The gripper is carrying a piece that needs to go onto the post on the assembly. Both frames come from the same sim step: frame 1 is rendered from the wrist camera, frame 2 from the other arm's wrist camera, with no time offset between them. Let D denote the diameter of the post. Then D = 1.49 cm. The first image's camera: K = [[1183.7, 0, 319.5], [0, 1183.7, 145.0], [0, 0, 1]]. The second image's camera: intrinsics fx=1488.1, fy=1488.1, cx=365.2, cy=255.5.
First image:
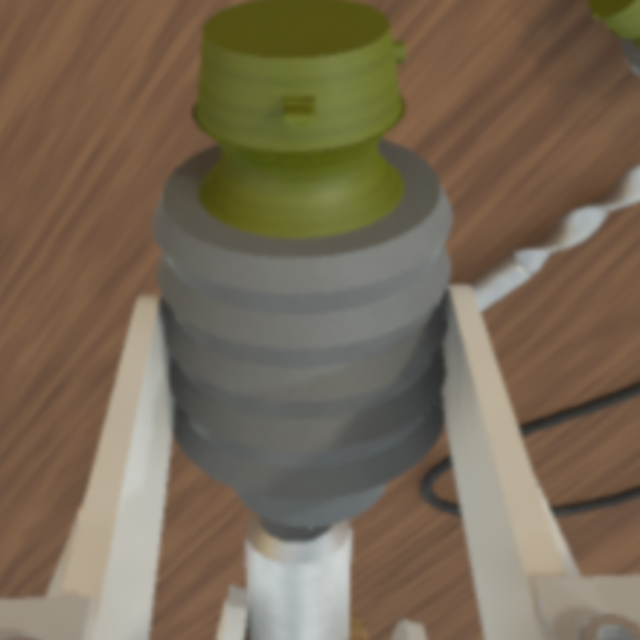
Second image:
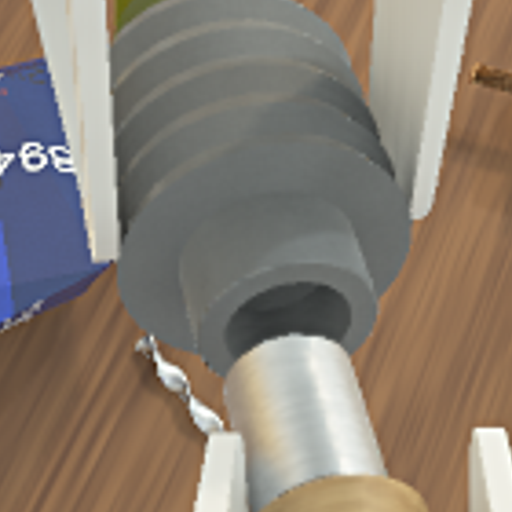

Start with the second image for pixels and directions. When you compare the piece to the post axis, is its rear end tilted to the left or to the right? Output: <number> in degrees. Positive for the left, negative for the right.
1
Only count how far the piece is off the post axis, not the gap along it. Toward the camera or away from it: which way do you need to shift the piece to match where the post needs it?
Toward
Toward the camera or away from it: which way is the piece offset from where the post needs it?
Away
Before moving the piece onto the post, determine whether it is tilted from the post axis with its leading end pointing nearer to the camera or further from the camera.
further
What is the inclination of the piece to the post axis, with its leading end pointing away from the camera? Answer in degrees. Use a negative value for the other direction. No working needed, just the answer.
2
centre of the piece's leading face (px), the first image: (310, 471)
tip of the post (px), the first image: (297, 515)
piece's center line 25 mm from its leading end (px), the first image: (305, 321)
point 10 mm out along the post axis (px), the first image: (296, 458)
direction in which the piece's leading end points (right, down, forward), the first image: [0.02, 0.90, 0.43]
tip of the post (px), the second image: (284, 368)
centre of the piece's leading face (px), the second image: (288, 327)
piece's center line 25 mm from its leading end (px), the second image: (245, 185)
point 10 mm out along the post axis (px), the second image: (267, 306)
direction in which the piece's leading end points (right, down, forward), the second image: [0.26, 0.71, -0.66]
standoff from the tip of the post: 7 mm
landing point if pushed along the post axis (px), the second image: (301, 370)
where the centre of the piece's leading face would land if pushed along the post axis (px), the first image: (311, 511)
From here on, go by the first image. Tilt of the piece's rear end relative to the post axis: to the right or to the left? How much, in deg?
1 degree left
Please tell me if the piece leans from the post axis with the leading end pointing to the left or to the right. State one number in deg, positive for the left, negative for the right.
-1
